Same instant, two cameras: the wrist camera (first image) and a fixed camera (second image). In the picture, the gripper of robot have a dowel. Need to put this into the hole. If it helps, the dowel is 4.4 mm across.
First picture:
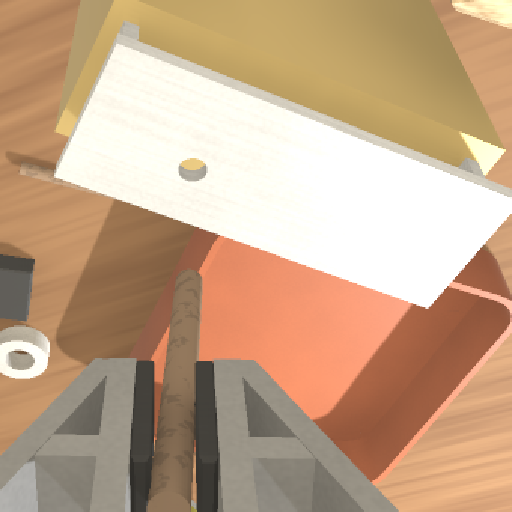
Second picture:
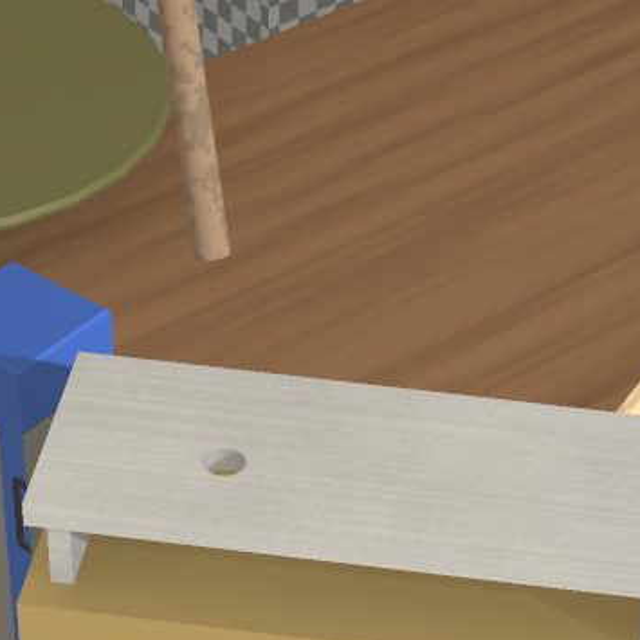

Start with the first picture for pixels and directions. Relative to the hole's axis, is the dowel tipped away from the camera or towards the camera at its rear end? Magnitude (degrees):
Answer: towards, 21°
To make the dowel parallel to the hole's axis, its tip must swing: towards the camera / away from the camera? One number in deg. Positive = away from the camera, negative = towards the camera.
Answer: -21
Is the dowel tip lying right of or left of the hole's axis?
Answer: left
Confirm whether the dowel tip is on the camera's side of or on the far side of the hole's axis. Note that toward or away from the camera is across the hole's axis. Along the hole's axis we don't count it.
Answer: camera's side
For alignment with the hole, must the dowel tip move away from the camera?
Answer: yes
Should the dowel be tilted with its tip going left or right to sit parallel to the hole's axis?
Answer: left
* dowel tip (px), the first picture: [189, 281]
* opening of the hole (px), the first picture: [192, 169]
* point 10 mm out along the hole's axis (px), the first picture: [193, 203]
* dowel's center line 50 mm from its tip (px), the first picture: [172, 468]
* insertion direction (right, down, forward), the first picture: [0.02, -0.58, 0.81]
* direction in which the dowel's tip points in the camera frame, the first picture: [0.07, -0.26, 0.96]
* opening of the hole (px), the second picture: [224, 462]
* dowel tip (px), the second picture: [212, 255]
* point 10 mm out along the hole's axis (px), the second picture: [224, 401]
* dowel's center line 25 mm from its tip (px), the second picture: [182, 49]
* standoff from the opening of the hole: 31.5 mm
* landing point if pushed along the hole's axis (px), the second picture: [214, 456]
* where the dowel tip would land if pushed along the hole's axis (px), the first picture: [187, 163]
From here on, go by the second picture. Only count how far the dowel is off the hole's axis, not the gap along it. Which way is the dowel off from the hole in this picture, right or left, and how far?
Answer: Left, 1.3 mm
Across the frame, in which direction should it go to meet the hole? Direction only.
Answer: right
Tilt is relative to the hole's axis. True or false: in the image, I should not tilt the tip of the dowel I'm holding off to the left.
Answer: False
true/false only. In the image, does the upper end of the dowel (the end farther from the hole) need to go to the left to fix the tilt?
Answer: false
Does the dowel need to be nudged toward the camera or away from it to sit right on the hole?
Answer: Toward it
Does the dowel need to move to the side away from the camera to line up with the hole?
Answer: No
